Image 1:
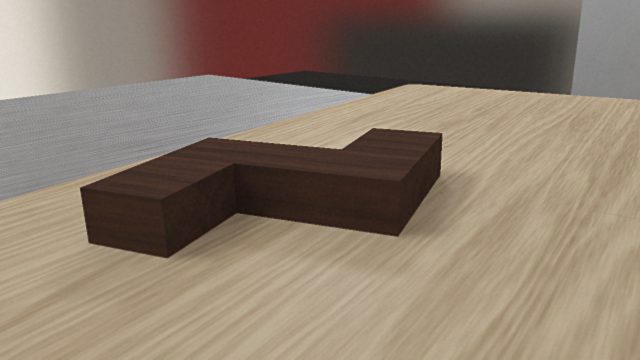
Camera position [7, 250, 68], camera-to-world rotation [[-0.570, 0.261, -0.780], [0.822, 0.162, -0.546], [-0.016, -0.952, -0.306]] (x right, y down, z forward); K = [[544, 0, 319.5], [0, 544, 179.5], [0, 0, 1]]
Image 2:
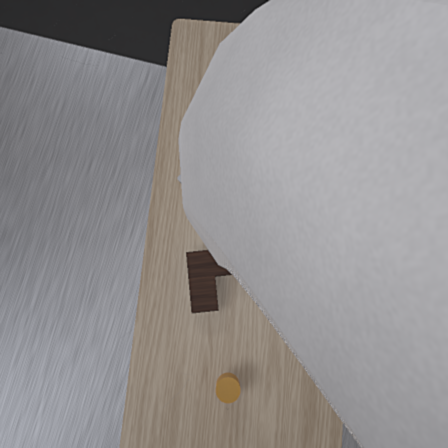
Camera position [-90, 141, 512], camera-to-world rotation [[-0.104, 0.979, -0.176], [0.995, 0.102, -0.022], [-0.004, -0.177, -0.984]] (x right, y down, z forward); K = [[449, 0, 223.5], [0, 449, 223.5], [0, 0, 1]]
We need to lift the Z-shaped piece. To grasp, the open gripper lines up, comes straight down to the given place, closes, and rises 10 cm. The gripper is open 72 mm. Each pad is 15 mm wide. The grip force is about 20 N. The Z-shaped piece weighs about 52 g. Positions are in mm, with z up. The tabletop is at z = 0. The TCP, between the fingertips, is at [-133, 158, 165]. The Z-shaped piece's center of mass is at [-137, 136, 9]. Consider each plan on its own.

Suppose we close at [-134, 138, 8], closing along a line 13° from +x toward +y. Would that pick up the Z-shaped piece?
Yes.

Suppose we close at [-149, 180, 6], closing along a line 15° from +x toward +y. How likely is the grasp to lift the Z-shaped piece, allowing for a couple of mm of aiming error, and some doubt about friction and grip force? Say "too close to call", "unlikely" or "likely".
unlikely
